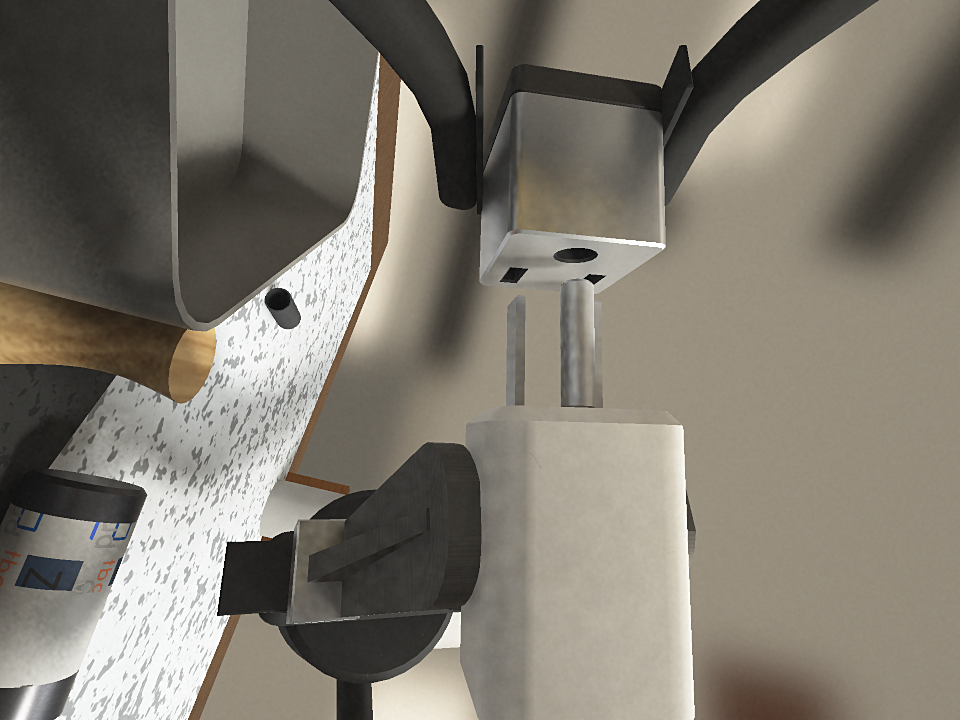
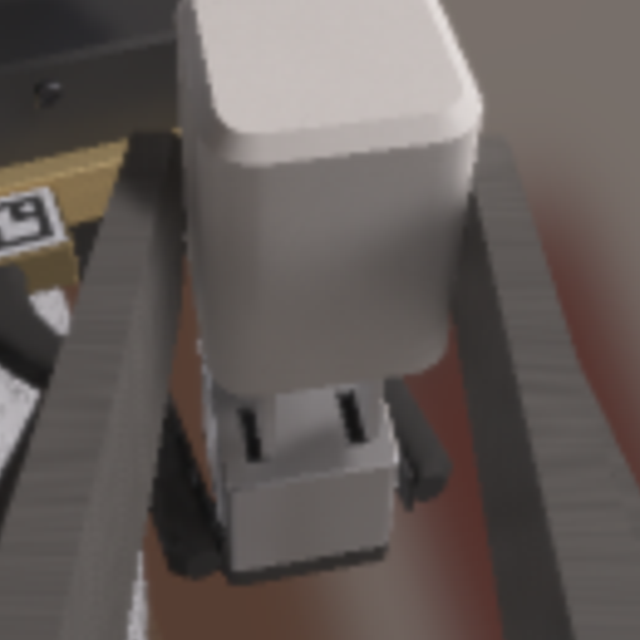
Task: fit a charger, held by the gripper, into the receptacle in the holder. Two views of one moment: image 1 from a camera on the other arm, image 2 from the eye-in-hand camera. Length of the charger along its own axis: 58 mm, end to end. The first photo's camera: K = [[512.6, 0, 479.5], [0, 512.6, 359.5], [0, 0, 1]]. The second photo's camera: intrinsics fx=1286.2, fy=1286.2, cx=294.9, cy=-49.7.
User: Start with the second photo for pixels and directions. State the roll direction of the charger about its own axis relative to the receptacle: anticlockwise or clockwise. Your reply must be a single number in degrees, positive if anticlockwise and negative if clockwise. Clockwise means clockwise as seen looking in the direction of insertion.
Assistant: 0
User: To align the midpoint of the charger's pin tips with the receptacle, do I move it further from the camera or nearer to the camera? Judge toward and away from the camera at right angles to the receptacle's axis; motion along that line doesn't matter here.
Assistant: further
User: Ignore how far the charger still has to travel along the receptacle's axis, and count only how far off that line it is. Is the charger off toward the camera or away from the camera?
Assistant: toward the camera
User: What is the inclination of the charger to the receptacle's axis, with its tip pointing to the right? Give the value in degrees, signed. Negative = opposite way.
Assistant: 0
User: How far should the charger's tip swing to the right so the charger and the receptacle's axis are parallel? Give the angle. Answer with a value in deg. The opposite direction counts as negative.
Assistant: 0
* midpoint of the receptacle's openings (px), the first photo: (561, 268)
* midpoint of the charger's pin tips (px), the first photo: (563, 293)
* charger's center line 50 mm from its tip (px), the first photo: (564, 636)
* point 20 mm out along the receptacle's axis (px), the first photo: (560, 399)
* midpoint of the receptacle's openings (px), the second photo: (295, 389)
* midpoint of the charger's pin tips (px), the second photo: (307, 390)
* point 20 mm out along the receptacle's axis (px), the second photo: (297, 291)
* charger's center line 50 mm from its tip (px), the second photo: (320, 98)
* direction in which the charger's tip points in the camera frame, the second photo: [-0.02, 0.80, 0.60]
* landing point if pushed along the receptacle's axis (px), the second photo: (307, 404)
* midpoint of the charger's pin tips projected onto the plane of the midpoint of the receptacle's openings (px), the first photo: (563, 274)
